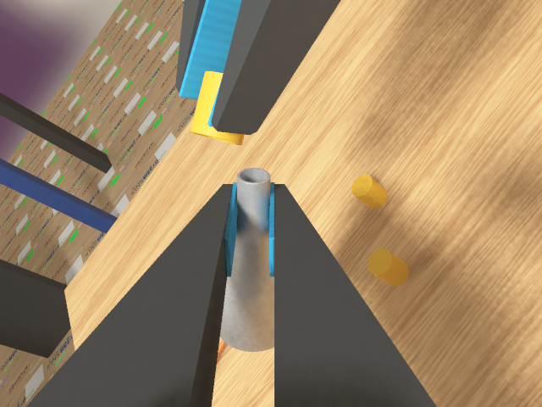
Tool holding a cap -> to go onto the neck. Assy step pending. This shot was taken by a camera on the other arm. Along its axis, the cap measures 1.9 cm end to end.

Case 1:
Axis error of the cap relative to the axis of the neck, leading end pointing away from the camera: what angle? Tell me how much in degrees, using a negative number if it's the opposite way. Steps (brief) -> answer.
If it were straight, the cap would be seen about 65° from end-on
It's seen about 92° from end-on
Its tail end leans 92 - 65 = 27° further from the camera, so its leading end points nearer to the camera
=> -27
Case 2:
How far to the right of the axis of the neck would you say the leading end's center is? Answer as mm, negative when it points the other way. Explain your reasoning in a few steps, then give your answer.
Leading end at [216, 138], neck at [253, 175]
Gap along the axis ≈ 16.4 mm
Pushed straight on, it lands at [217, 184]
Its miss has a component of 35.9 px to the left
Scale that way ≈ 3.01 px/mm
Offset = 35.9 / 3.01 = 11.9 mm
=> -11.9
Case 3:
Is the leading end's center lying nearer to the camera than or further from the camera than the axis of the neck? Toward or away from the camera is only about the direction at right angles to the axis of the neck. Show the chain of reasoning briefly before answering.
Leading end at [216, 138], neck at [253, 175]
Gap along the axis ≈ 16.4 mm
Pushed straight on, it lands at [217, 184]
Its miss has a component of 8.6 px nearer to the camera
Scale that way ≈ 1.48 px/mm
Offset = 8.6 / 1.48 = 5.8 mm
=> Nearer
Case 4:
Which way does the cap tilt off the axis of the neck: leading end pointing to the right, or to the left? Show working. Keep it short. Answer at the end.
Leading end at [216, 138]
10 mm back along its center line: [223, 107]
If it were straight, that would be at [214, 108]
The difference has a component of 8.8 px to the right
At about 3.29 px/mm, that's 8.8 / 3.29 = 2.7 mm
Its tail end leans asin(2.7 / 10) = 16° that way, so its leading end points to the left
=> Left
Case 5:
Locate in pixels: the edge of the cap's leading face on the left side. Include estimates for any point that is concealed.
[190, 132]
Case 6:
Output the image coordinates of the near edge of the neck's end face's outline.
[254, 183]
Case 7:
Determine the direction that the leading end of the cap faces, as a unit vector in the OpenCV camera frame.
[-0.25, 0.97, 0.05]
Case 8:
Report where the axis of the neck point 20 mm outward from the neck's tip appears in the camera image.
[253, 120]
